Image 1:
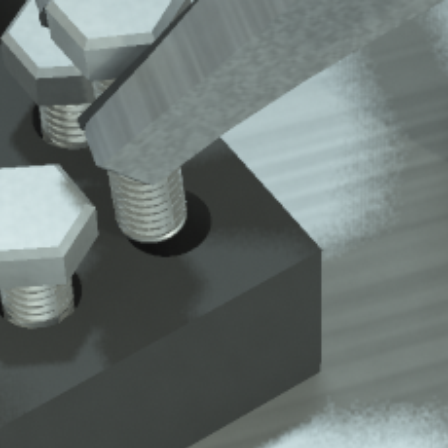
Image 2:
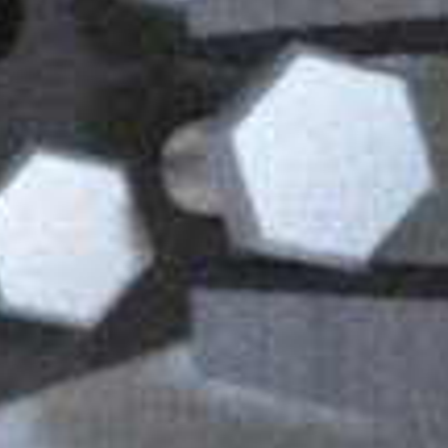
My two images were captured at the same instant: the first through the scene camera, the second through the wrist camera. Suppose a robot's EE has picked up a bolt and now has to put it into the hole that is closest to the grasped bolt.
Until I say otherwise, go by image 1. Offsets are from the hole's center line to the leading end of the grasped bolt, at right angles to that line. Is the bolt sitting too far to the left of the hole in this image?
Yes
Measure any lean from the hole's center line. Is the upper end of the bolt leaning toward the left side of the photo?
Yes
